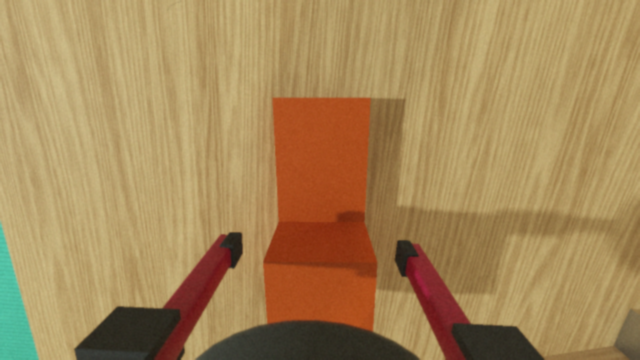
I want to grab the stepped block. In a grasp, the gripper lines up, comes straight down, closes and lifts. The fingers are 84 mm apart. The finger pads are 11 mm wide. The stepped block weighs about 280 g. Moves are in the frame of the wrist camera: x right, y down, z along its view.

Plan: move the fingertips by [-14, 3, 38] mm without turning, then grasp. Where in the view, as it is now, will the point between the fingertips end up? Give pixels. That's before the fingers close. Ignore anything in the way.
[299, 237]

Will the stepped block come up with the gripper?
No.

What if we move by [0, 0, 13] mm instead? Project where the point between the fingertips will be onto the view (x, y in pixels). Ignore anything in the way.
[319, 241]

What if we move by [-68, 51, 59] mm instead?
[231, 294]

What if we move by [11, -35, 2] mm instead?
[339, 182]

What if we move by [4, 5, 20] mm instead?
[325, 246]
